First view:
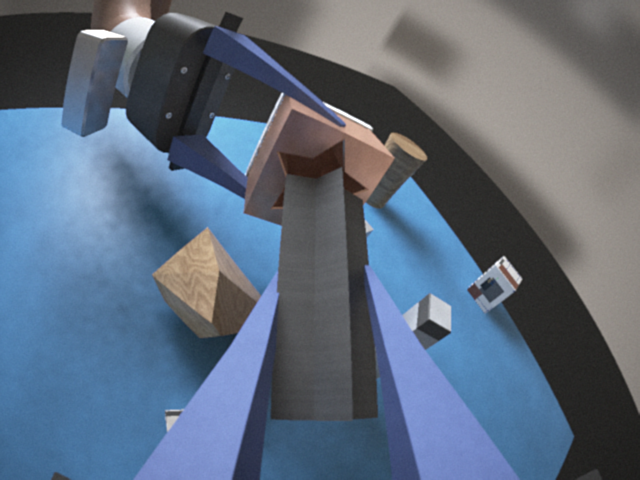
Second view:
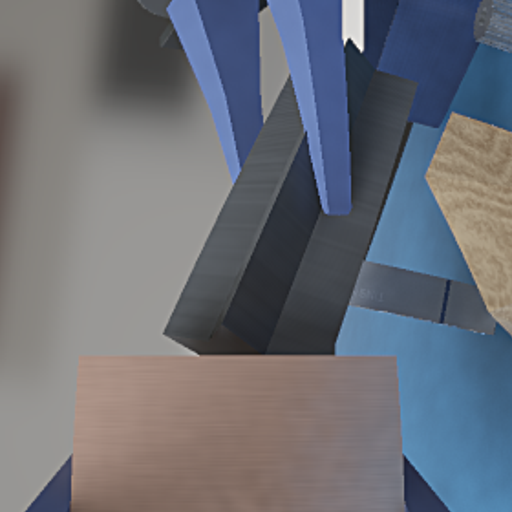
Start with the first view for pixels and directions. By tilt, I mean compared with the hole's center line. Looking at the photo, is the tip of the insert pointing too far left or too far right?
It's pointing too far right.

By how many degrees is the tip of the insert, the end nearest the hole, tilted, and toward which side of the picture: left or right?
12° to the right

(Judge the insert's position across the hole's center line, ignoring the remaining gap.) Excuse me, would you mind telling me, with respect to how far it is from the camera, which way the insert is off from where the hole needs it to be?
Too far from the camera

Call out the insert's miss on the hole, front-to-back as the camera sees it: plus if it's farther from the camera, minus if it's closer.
+2.4 mm

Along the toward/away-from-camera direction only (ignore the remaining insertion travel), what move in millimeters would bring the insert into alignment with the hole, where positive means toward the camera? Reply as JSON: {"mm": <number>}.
{"mm": 2.4}

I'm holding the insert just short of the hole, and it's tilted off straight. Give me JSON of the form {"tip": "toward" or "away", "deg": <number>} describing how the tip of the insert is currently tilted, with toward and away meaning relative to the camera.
{"tip": "toward", "deg": 18}

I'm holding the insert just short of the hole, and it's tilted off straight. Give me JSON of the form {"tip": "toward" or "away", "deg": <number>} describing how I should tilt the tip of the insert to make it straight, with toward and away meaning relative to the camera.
{"tip": "away", "deg": 18}

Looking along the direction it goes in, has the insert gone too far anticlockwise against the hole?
Yes
